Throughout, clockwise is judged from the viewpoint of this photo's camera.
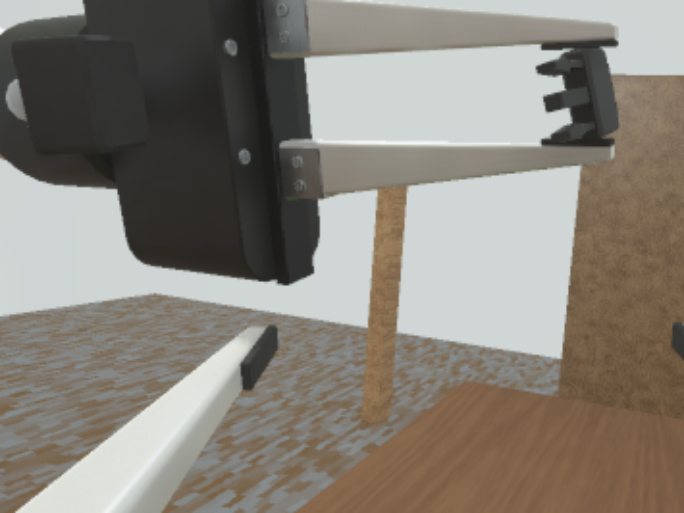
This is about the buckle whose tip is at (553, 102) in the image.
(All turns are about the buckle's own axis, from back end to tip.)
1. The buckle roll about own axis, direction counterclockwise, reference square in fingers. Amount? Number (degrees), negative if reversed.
13
